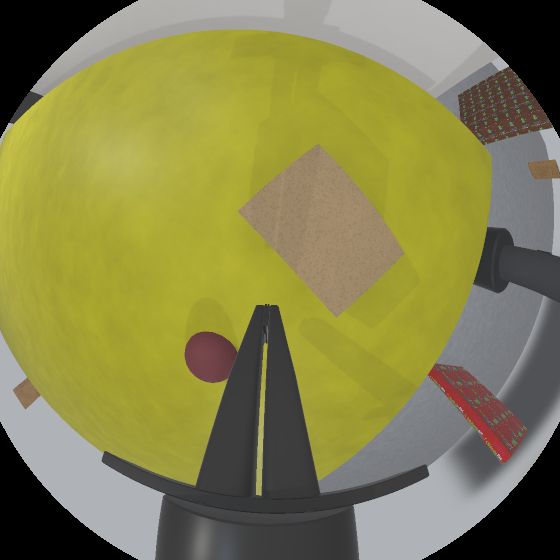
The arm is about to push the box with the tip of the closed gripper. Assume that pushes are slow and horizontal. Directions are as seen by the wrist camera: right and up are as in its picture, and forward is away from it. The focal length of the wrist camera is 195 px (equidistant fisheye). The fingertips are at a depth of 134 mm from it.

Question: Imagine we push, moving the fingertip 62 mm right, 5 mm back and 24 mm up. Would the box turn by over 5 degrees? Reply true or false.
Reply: true

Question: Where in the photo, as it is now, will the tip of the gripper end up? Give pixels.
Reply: (356, 278)

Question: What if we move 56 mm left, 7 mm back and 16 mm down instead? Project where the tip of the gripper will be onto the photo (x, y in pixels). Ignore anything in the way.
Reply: (190, 334)

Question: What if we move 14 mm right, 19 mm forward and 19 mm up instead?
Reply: (286, 285)
